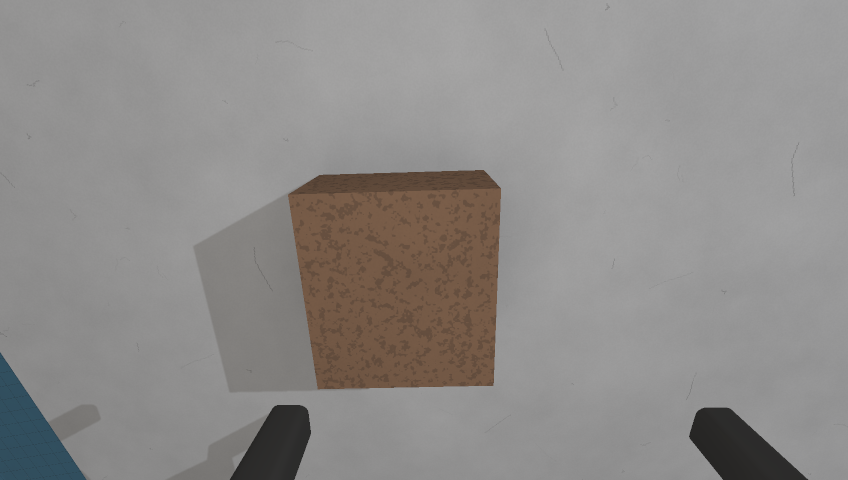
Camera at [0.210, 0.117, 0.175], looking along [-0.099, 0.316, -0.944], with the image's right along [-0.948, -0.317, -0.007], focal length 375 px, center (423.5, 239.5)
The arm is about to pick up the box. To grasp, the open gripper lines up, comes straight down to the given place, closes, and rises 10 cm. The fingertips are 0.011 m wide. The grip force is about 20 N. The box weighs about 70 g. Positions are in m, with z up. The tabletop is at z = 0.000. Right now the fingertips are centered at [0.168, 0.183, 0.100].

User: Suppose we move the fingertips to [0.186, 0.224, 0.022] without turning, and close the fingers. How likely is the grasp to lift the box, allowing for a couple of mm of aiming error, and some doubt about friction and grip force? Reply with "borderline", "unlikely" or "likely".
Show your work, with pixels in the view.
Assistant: Open fingertips: [301, 348] and [505, 349]
Their height above the table: 0.022 m
Way in: clear.
The fingers overlap it by 0.021 m from their tips.
Width at the pads: 0.076 m
Once gripped, the pads press on it head-on.
Weight: about 70 g
Center of mass: [403, 276], 0.041 m horizontally from the middle of where it's gripped
The pads can hold that.
Answer: likely

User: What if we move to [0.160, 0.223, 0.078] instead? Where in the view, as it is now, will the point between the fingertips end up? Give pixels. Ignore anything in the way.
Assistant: [466, 465]

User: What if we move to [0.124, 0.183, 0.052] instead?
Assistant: [582, 354]

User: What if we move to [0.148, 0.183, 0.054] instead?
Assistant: [526, 341]

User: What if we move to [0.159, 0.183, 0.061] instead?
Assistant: [503, 343]

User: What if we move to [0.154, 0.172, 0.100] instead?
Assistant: [570, 404]

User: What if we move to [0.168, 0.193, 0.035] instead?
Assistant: [463, 320]

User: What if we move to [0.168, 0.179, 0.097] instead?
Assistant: [505, 403]
